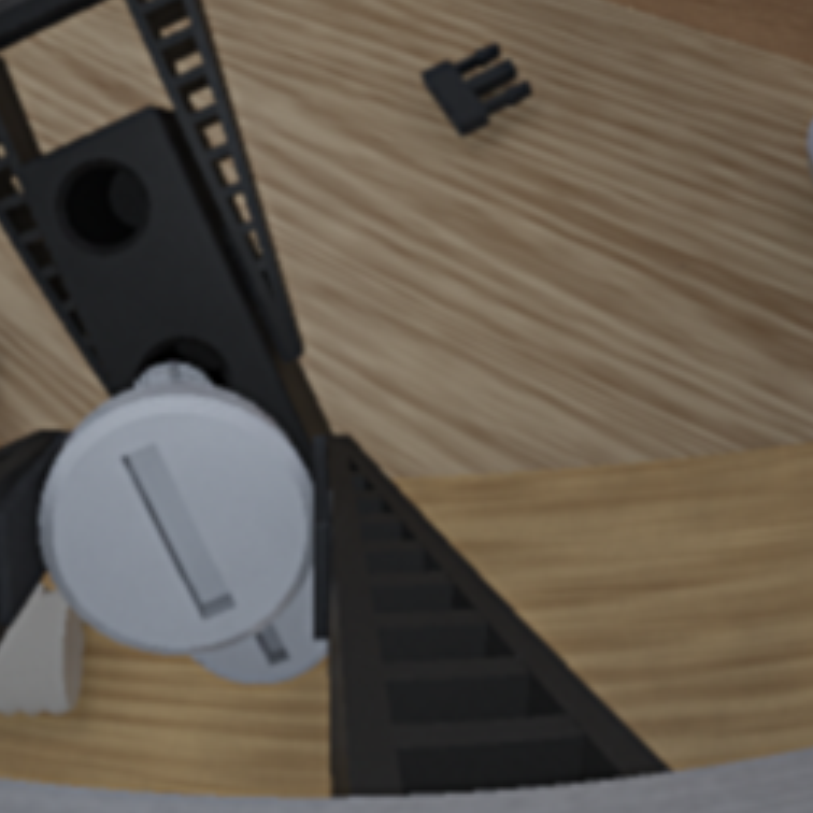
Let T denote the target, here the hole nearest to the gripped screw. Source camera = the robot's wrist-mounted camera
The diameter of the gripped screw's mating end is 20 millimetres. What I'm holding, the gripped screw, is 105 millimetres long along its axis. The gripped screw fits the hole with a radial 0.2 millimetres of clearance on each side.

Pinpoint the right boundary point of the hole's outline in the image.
[224, 384]
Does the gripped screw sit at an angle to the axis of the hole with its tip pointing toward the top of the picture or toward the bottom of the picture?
Down
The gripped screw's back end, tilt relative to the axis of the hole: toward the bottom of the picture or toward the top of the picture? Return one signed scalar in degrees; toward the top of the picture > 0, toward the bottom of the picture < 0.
4
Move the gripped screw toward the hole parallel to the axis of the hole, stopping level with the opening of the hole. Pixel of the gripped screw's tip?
[183, 383]
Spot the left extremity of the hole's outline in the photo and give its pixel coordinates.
[143, 382]
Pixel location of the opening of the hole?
[184, 383]
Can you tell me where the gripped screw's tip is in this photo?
[173, 403]
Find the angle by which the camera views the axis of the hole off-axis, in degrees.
15°
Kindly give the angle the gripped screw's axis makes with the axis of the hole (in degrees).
9°
